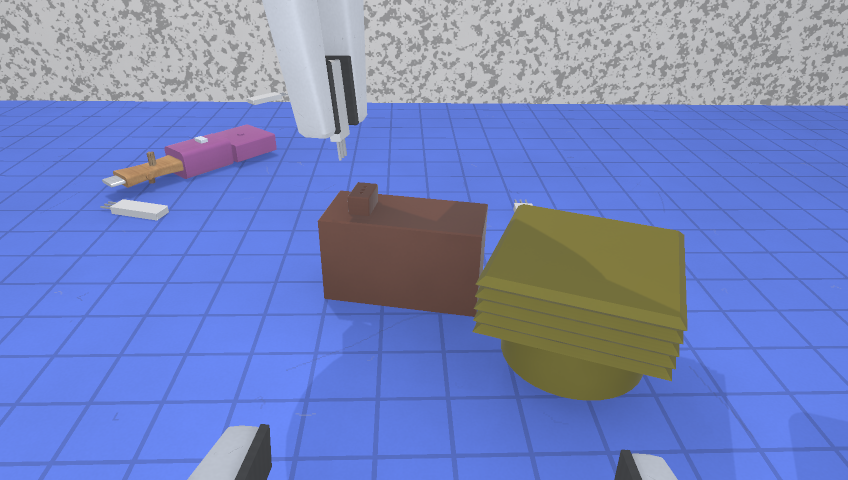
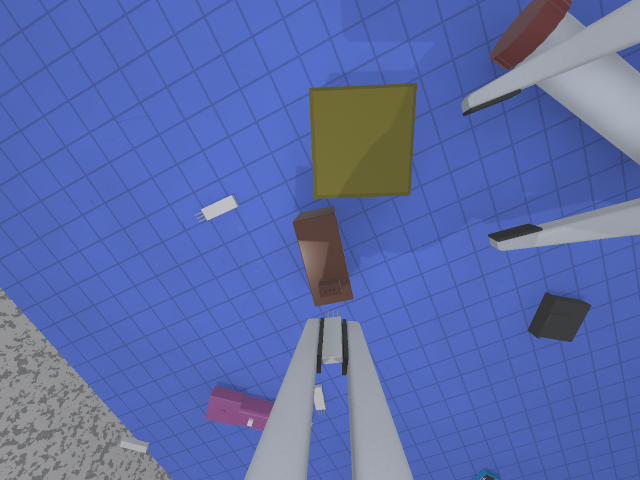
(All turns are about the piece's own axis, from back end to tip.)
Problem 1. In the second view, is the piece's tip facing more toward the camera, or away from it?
Away

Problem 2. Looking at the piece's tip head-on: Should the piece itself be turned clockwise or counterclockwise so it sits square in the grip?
Counterclockwise
